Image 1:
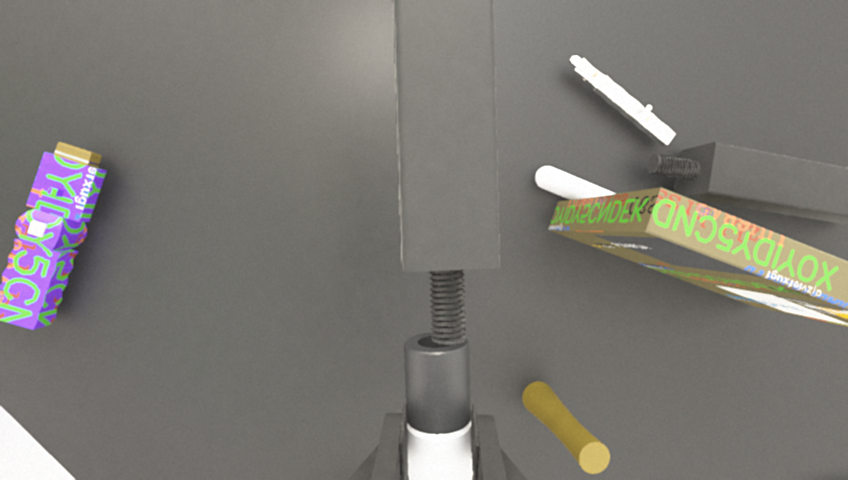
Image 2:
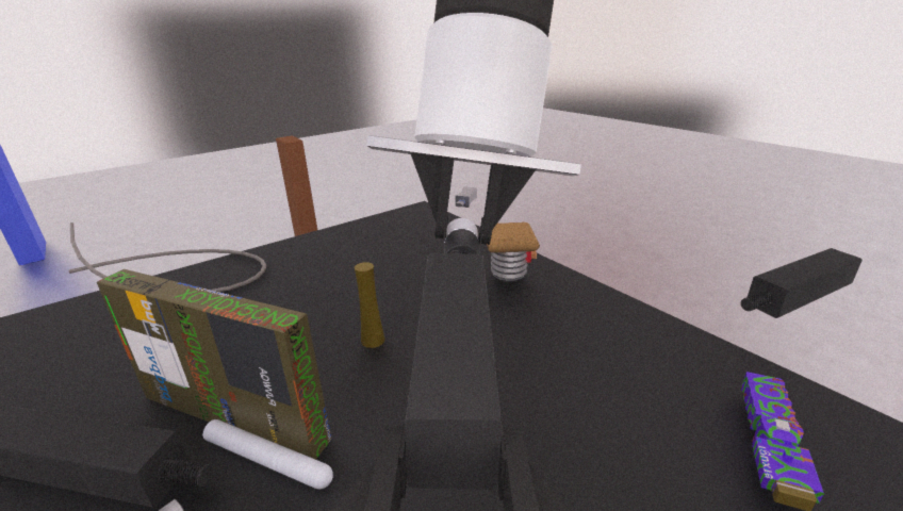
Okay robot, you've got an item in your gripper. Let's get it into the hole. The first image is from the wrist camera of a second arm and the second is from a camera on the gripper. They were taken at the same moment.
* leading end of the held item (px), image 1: (448, 339)
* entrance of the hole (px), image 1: (436, 341)
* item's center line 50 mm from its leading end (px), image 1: (443, 159)
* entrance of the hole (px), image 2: (462, 262)
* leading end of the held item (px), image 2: (455, 258)
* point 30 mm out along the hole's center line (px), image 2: (462, 291)
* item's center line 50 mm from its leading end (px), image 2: (454, 311)
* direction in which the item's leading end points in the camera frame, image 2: [0.01, -0.40, 0.91]
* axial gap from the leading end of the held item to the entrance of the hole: 1.1 mm
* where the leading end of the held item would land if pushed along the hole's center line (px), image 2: (455, 257)
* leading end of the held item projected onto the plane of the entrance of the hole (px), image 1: (448, 343)
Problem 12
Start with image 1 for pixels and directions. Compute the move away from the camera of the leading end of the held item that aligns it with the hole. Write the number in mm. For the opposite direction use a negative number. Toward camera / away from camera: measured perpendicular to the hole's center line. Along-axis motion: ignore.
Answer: +2.0
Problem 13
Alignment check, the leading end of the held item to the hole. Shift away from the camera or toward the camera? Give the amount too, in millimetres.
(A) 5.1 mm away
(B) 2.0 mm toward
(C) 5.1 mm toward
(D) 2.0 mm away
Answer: D
